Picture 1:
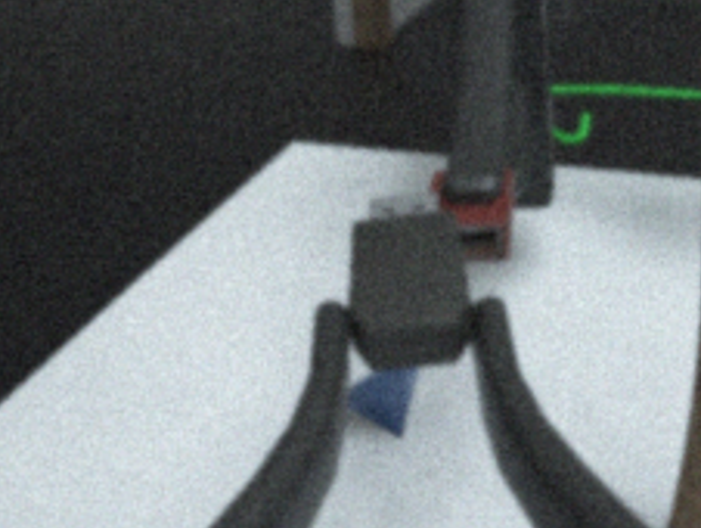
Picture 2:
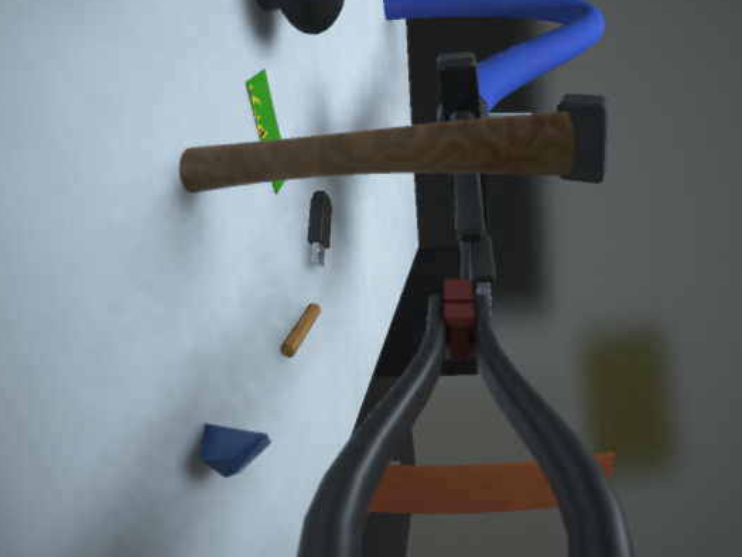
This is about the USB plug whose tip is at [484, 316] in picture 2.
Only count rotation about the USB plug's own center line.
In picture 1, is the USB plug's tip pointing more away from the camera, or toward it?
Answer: away
